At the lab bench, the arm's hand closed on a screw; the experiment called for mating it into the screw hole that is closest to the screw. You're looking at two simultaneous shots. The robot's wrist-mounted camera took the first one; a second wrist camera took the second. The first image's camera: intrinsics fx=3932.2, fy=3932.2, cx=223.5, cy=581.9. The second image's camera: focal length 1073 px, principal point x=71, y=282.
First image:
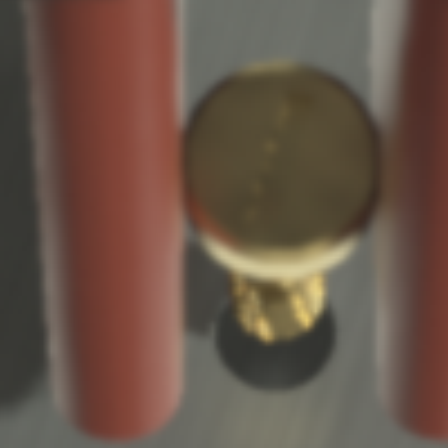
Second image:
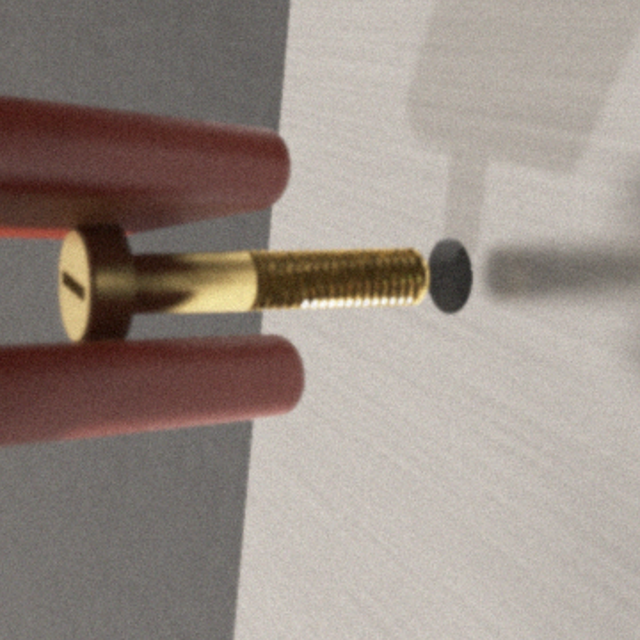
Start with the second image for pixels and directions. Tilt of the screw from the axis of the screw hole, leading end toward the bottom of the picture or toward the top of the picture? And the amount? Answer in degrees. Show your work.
Leading end at x=413, y=276
10 mm back along its center line: x=231, y=281
If it were straight, that would be at x=231, y=281
The difference has a component of 0.0 px toward the top of the picture
At about 20.73 px/mm, that's 0.0 / 20.73 = 0.0 mm
Its tail end leans asin(0.0 / 10) = 0° that way
Answer: 0°
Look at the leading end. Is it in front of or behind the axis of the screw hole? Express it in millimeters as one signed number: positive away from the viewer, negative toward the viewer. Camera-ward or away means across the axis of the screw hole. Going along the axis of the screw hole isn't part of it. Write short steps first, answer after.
Leading end at x=413, y=276, screw hole at x=448, y=275
Gap along the axis ≈ 2.5 mm
Pushed straight in, it lands at x=456, y=275
Its miss has a component of 7.9 px toward the viewer
Scale that way ≈ 11.79 px/mm
Offset = 7.9 / 11.79 = 0.7 mm
Answer: -0.7
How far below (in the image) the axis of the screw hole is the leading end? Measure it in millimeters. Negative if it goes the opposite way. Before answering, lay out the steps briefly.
Leading end at x=413, y=276, screw hole at x=448, y=275
Gap along the axis ≈ 2.5 mm
Pushed straight in, it lands at x=456, y=275
Its miss has a component of 0.4 px toward the top of the picture
Scale that way ≈ 19.36 px/mm
Offset = 0.4 / 19.36 = 0.0 mm
Answer: 0.0
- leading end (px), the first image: x=276, y=294
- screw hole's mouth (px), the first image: x=275, y=331
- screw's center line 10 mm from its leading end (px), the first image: x=278, y=224
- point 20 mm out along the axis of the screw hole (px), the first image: x=280, y=187
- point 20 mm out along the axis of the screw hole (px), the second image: x=78, y=285
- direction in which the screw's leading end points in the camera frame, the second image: [0.96, -0.03, 0.27]
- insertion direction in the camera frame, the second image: [0.96, -0.03, 0.27]
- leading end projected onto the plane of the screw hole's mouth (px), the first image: x=275, y=310
